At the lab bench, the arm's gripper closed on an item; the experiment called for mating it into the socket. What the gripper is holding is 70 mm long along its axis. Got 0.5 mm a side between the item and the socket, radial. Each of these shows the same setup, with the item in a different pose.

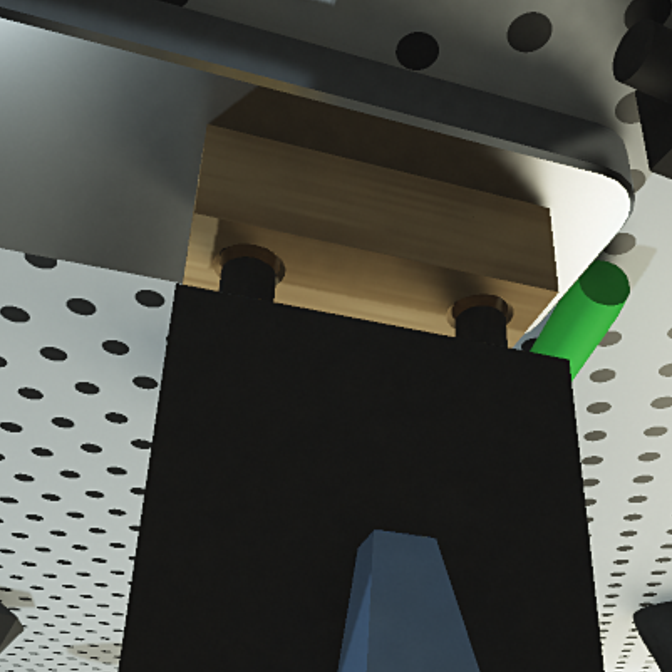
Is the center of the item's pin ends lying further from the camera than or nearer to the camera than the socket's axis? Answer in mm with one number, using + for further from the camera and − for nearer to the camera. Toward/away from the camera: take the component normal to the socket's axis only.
0.0
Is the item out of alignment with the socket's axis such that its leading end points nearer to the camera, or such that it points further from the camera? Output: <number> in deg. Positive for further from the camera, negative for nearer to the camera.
0.0
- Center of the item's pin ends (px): [368, 296]

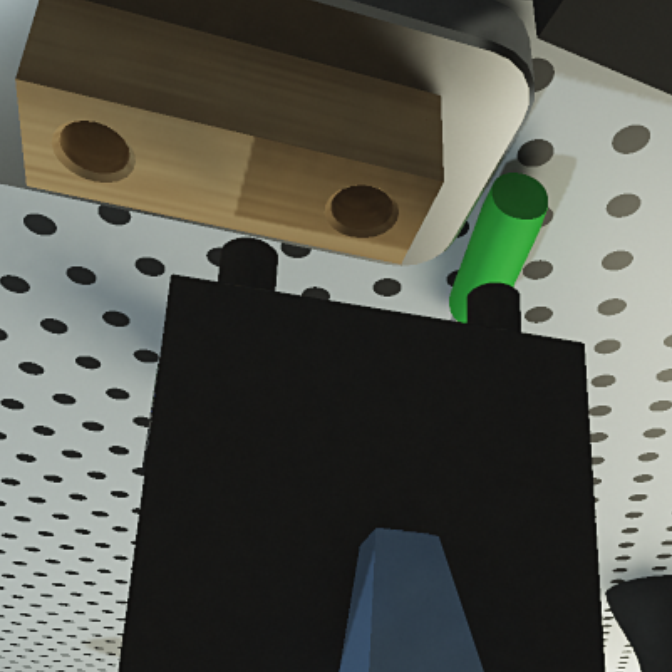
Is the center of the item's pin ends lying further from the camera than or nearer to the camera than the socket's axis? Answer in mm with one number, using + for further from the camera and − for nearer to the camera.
9.5
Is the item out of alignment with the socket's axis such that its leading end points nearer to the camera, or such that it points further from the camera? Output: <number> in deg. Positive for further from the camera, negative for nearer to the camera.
-6.6
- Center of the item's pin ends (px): [376, 273]

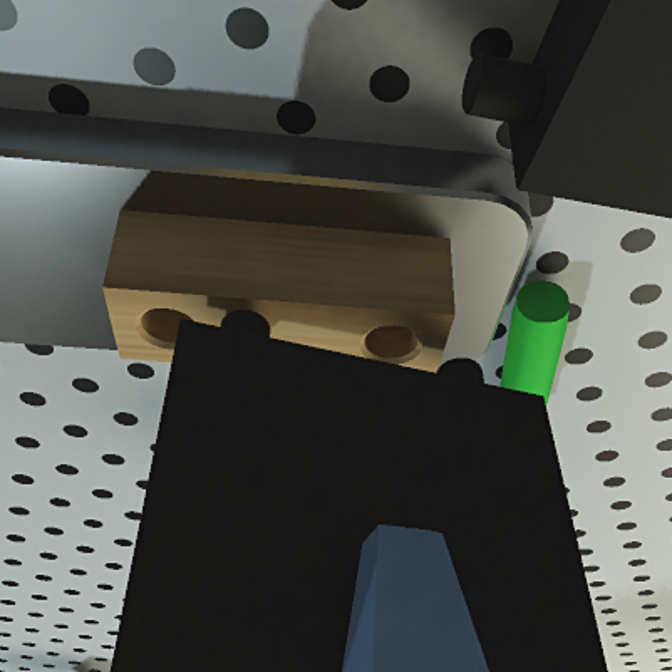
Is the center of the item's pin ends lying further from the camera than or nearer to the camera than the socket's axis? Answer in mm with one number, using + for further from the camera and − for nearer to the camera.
0.4
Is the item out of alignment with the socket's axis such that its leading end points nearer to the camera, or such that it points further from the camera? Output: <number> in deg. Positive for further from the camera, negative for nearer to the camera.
10.5
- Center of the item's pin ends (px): [355, 350]

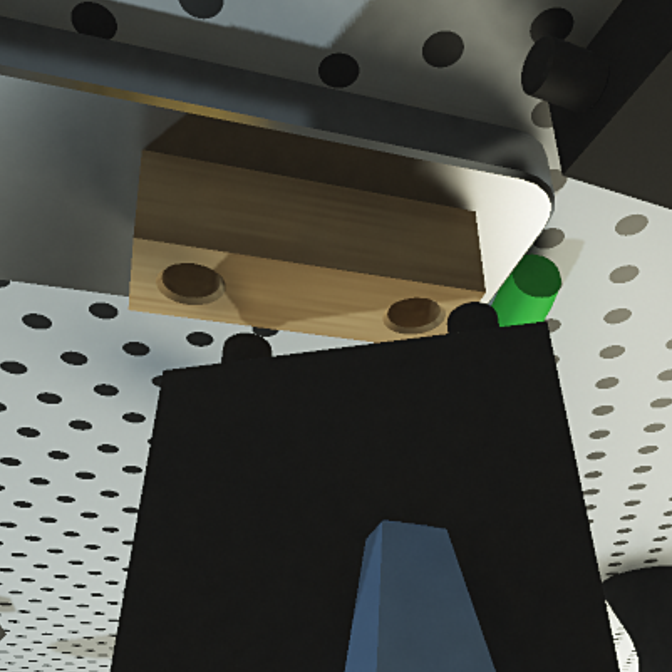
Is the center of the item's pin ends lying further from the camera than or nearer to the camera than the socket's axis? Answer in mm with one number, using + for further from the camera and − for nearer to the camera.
2.7
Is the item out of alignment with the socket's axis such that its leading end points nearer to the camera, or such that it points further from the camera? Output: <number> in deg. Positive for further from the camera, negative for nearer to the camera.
11.2
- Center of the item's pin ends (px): [357, 333]
